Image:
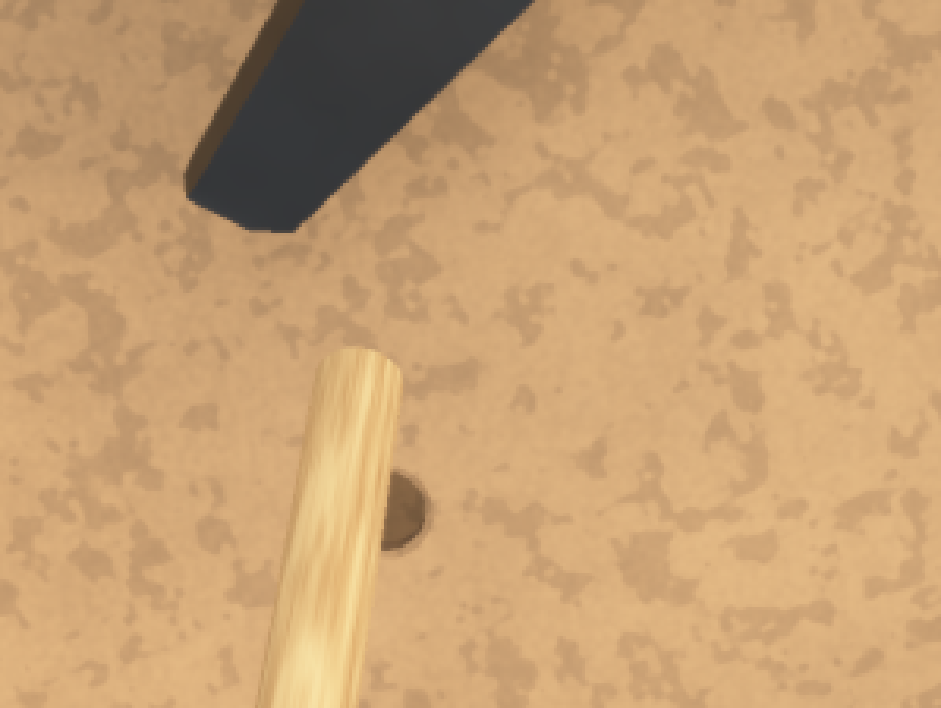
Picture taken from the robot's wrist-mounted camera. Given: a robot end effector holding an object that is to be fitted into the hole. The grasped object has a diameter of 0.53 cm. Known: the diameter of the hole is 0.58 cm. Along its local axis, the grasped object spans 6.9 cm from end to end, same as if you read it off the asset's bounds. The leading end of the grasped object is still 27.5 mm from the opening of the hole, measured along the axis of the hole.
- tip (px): (359, 381)
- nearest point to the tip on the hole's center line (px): (357, 607)
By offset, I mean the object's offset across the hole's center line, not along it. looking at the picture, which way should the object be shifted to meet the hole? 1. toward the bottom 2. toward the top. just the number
1
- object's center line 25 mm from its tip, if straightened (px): (324, 460)
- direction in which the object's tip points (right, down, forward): [0.05, -0.69, 0.72]
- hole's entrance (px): (385, 512)
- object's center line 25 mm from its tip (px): (309, 693)
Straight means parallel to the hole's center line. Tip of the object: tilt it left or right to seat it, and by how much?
Left by 3°
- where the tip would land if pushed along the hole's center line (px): (386, 318)
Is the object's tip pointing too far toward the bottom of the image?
No
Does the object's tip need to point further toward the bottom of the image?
Yes
